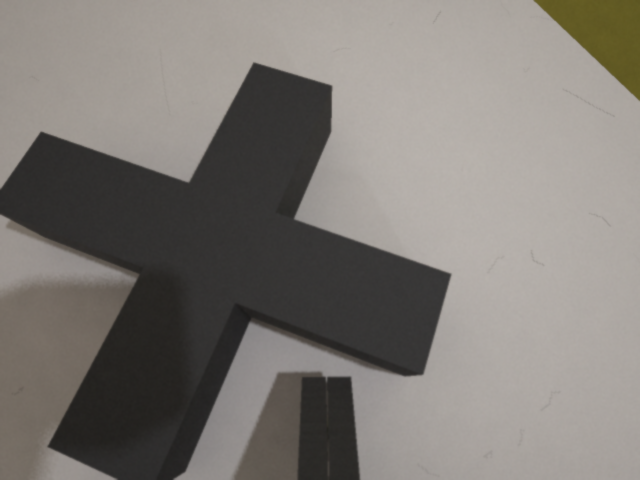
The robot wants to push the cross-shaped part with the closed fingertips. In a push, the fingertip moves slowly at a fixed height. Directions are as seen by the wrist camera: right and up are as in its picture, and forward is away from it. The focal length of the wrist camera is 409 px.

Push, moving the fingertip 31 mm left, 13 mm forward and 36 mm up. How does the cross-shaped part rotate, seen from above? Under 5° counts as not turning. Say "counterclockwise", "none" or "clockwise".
none
